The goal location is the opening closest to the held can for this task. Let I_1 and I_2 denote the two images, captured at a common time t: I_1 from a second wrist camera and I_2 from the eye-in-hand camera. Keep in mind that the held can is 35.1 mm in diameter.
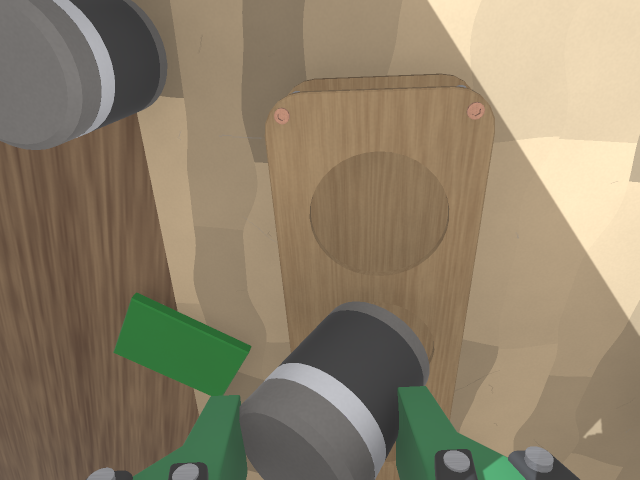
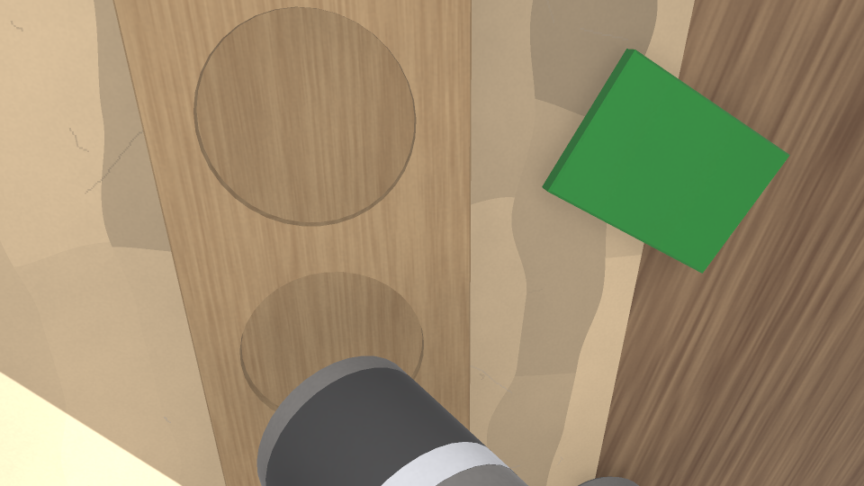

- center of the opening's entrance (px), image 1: (375, 347)
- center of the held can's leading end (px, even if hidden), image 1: (376, 346)
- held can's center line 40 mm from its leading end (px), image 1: (301, 448)
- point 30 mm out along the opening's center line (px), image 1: (374, 423)
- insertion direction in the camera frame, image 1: [0.13, -0.49, 0.86]
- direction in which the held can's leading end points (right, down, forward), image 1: [0.55, -0.42, 0.72]
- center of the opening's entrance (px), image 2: (334, 353)
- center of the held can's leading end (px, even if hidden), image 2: (337, 427)
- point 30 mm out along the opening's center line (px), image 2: (335, 456)
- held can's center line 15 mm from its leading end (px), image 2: (374, 474)
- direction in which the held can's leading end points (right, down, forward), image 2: [-0.58, -0.31, 0.75]
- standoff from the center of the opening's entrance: 11 mm
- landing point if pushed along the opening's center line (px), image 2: (337, 393)
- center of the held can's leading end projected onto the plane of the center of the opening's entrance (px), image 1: (377, 323)
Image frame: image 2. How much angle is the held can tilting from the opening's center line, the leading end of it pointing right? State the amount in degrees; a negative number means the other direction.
-25.9
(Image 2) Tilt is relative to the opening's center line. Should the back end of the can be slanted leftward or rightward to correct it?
It should be slanted leftward.
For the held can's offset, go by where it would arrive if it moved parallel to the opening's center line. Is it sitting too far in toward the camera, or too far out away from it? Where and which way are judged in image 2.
Too far out away from it
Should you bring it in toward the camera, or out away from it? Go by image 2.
In toward the camera
